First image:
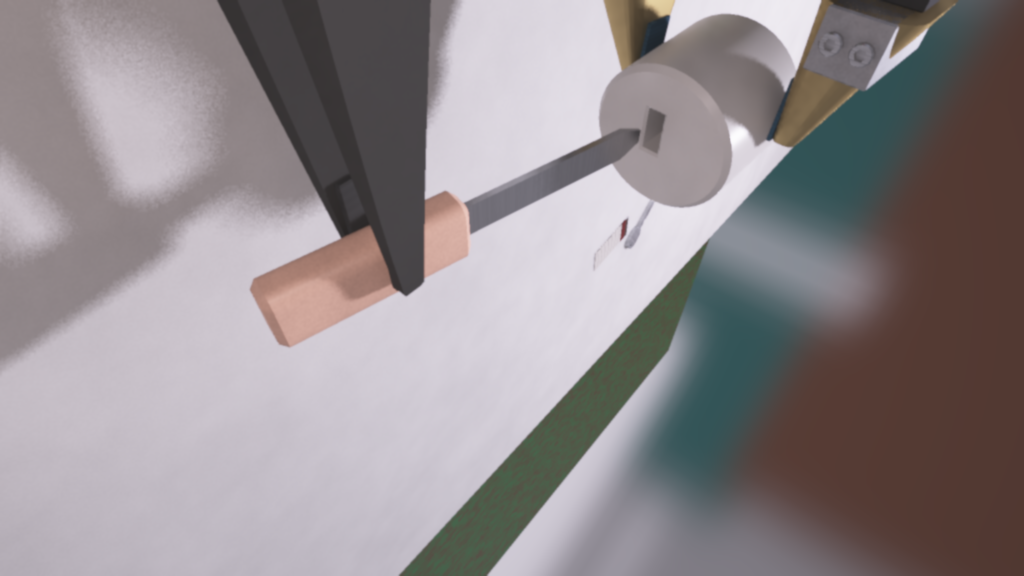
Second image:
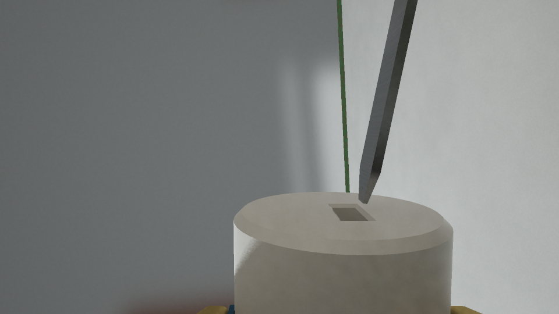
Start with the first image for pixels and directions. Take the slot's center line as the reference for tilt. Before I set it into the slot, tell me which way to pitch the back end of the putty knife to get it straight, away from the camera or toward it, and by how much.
Toward the camera by 6°
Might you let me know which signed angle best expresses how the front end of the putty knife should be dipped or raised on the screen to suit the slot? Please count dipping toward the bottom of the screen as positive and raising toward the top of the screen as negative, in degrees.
-9°
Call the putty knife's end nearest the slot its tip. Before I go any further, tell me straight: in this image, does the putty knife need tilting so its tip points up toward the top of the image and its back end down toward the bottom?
Yes
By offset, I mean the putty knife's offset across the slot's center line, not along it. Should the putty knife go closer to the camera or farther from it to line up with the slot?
Closer
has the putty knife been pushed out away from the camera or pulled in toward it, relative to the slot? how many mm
pushed out away from the camera, 3 mm
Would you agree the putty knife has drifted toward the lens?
No
